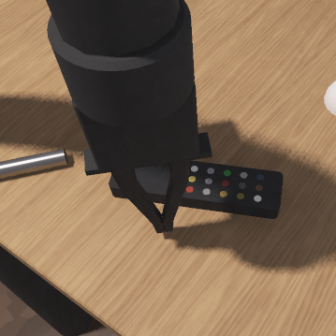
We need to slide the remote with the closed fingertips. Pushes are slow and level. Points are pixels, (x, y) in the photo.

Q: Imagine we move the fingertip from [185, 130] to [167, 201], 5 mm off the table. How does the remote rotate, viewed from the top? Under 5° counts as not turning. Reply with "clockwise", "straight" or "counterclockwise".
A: counterclockwise
